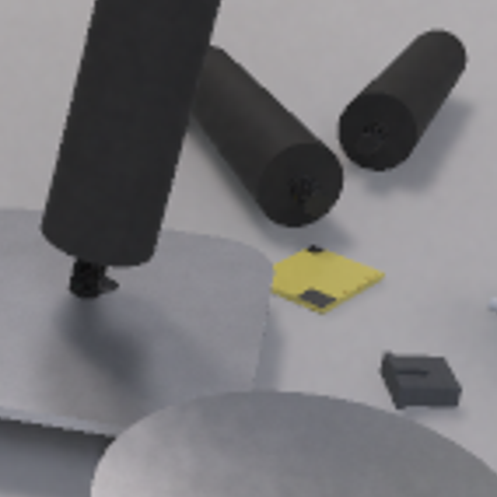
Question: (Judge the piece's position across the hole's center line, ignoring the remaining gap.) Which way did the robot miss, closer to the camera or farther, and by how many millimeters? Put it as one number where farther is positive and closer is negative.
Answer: -5.9 mm
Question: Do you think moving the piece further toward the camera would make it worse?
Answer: Yes
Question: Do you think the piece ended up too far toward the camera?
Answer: Yes
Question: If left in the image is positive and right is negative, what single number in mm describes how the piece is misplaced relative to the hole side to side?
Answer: +3.4 mm
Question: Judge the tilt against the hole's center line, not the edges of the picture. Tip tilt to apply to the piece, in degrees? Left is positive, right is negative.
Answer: -9.3°
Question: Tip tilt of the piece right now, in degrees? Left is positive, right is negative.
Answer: +9.3°
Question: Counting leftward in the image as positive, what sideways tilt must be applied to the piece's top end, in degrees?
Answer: 9.3°
